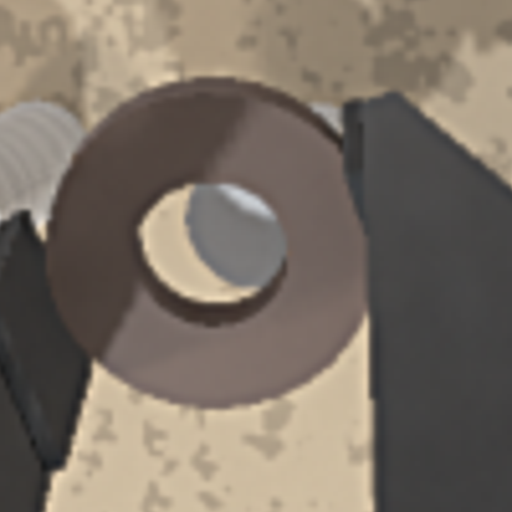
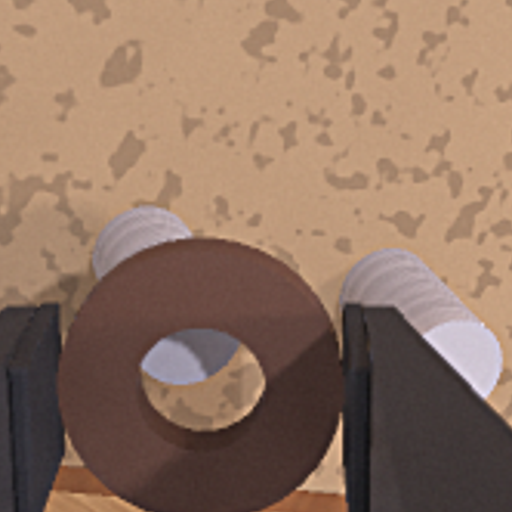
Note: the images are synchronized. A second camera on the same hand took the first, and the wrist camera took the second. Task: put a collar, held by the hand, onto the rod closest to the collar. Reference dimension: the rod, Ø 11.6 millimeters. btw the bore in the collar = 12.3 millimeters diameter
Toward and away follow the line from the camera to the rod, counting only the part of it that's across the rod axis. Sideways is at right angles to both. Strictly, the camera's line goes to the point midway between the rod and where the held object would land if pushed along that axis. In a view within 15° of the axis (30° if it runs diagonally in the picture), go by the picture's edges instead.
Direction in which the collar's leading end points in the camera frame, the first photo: [0.00, -0.29, 0.96]
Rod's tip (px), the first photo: (247, 225)
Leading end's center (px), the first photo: (215, 233)
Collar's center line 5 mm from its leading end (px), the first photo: (212, 254)
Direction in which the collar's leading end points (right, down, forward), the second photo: [0.00, -0.29, 0.96]
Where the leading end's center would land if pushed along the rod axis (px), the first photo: (242, 212)
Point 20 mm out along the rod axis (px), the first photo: (156, 300)
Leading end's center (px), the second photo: (203, 371)
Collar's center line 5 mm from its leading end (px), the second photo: (200, 389)
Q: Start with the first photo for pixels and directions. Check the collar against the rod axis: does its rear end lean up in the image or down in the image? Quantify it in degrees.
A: Down, 2°
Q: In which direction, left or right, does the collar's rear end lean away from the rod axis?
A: Right
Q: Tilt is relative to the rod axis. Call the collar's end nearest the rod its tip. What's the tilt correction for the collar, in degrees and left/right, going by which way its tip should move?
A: 18° right
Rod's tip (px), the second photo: (187, 332)
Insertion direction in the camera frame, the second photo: [-0.29, -0.39, 0.87]
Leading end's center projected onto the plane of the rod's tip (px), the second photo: (188, 343)
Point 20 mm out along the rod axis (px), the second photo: (239, 425)
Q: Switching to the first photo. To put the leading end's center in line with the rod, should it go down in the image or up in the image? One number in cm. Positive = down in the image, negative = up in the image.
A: 0.12
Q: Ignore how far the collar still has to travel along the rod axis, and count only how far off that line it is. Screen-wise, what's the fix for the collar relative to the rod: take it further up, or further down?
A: Take it further down on the screen.
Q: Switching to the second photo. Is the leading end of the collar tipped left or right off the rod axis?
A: Right
